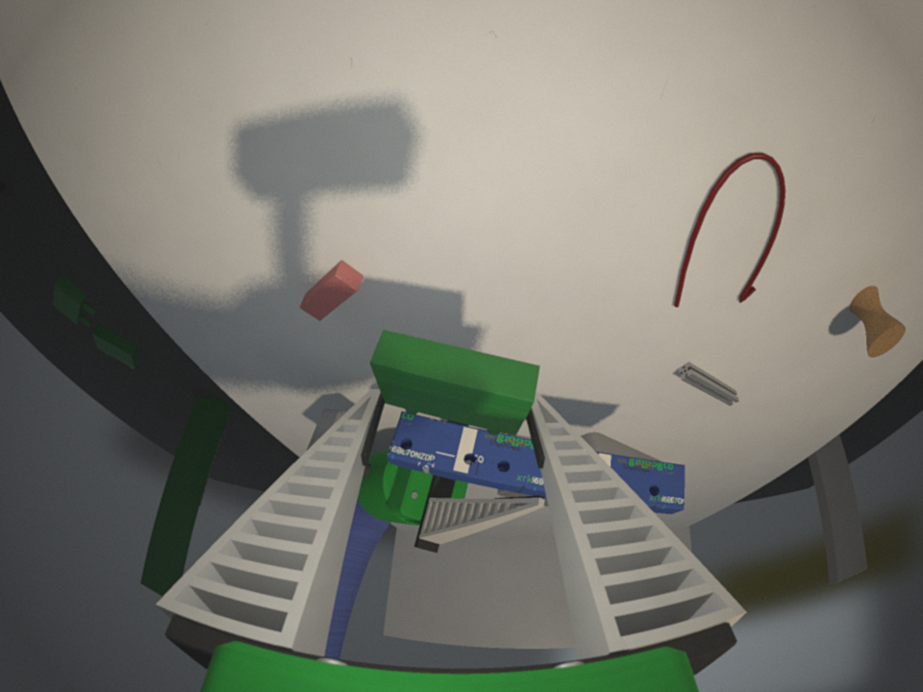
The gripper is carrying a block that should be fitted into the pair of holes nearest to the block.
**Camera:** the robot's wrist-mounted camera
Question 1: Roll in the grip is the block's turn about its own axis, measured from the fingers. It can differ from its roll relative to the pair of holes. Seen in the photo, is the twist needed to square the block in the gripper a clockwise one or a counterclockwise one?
It's a counterclockwise twist.
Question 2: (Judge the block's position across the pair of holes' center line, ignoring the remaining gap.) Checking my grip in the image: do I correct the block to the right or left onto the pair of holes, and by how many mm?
Left, 8 mm
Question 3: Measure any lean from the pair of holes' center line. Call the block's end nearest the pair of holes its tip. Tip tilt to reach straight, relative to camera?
2.2° toward the camera.
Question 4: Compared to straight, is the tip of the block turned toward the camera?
No
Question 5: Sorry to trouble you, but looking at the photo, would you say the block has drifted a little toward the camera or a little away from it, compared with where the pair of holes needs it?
toward
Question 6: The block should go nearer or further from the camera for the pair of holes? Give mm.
Further, 1 mm.
